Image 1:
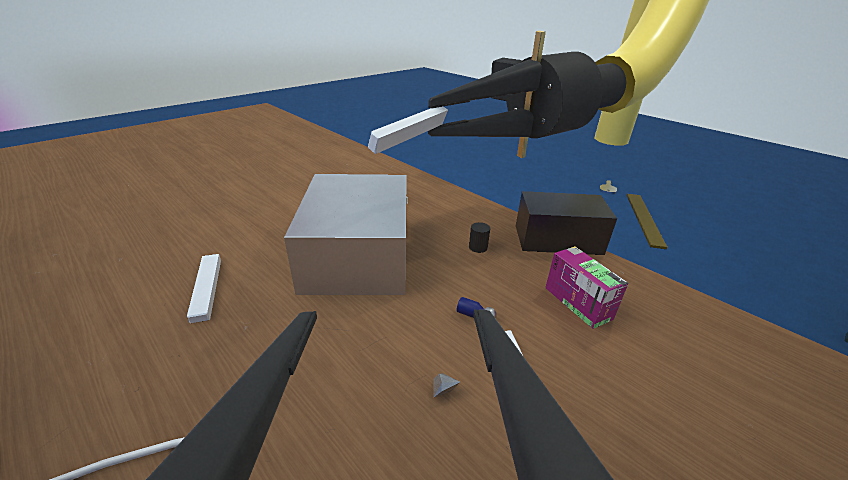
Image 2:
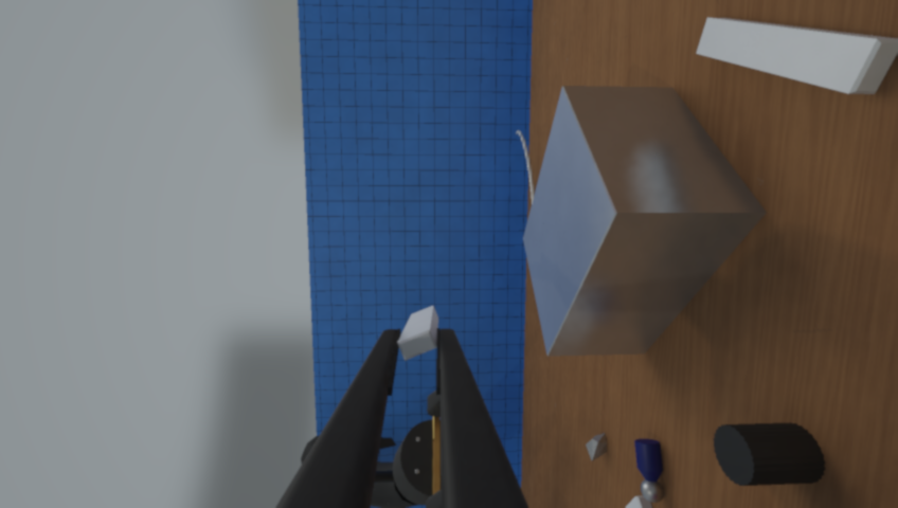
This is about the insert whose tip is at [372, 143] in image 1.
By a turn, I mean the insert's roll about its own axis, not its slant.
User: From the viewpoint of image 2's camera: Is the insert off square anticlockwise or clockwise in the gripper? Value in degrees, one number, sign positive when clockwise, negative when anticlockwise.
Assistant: -22
